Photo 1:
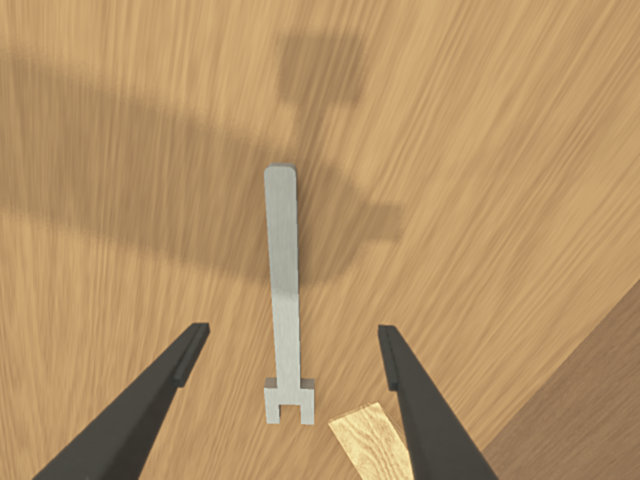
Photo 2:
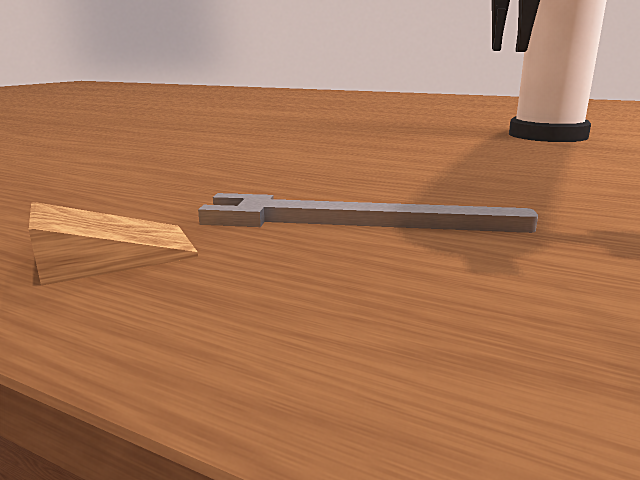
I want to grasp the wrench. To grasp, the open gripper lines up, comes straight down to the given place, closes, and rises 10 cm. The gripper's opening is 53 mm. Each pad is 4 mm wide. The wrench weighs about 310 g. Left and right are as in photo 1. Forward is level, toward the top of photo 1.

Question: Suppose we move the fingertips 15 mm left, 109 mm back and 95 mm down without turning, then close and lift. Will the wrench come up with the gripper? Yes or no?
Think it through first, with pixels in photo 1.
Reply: Open fingertips: (253, 358) and (326, 359)
Their height above the table: 6 mm
Way in: clear.
The fingers overlap it by 4 mm from their tips.
Width at the pads: 16 mm
Once gripped, the pads press on it head-on.
Weight: about 310 g
Center of mass: (287, 327), 28 mm horizontally from the middle of where it's gripped
The pads can hold that.
Answer: Yes

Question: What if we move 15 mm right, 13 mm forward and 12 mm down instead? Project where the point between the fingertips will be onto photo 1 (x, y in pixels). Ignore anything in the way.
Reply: (339, 273)

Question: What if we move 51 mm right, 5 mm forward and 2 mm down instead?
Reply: (456, 313)

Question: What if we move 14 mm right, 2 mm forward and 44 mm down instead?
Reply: (334, 256)

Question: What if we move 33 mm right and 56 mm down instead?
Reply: (375, 249)

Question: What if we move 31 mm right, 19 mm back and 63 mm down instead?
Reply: (367, 276)

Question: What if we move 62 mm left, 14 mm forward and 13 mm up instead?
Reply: (56, 316)

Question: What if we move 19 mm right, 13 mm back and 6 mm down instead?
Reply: (351, 345)
